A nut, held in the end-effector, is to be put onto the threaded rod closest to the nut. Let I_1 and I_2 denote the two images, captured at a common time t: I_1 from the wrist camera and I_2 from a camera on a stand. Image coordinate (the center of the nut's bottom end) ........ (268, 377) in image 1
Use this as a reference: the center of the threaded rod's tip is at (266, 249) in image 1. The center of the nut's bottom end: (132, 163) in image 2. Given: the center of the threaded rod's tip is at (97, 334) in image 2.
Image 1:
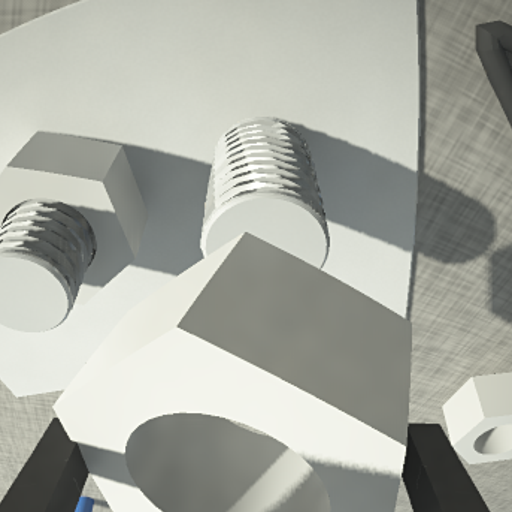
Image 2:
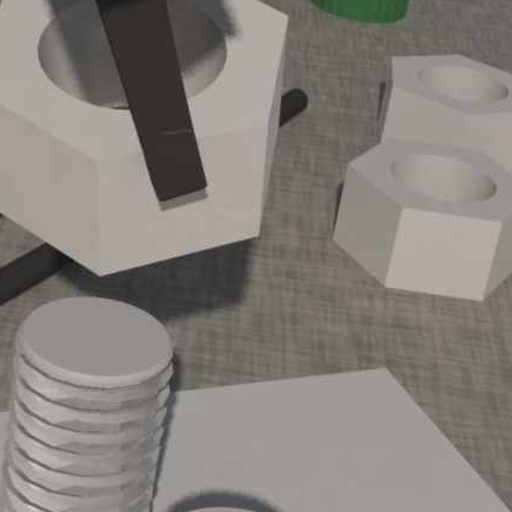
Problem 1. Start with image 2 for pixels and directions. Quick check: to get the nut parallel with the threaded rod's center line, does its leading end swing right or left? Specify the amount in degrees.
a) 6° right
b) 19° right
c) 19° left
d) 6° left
d

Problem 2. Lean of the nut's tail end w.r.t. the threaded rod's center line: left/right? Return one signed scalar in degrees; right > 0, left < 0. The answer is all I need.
-6
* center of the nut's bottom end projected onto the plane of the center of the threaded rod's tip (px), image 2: (108, 335)
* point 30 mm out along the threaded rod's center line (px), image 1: (269, 378)
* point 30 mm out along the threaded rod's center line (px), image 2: (121, 152)
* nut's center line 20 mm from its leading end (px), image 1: (224, 489)
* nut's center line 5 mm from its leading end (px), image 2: (132, 136)

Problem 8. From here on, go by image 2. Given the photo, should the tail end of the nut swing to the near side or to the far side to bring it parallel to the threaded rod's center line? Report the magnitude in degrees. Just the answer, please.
far side, 18°

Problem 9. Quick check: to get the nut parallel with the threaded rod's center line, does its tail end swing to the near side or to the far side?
far side
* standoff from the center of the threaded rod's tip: 28.4 mm

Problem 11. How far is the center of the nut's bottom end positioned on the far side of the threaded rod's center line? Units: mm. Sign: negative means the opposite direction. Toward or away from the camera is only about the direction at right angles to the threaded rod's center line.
0.3
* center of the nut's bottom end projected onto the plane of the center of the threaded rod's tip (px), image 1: (265, 257)

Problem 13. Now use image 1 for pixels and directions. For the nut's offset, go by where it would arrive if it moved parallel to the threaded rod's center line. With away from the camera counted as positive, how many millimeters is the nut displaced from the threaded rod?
1.8 mm
